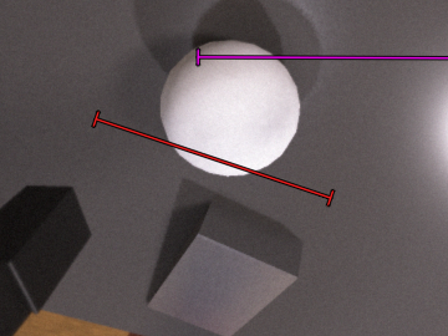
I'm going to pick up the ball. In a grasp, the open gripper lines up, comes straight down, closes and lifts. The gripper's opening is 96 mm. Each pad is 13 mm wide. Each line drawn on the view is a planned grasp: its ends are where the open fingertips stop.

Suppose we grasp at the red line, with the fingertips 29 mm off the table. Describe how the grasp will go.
It slips out as the fingers close.
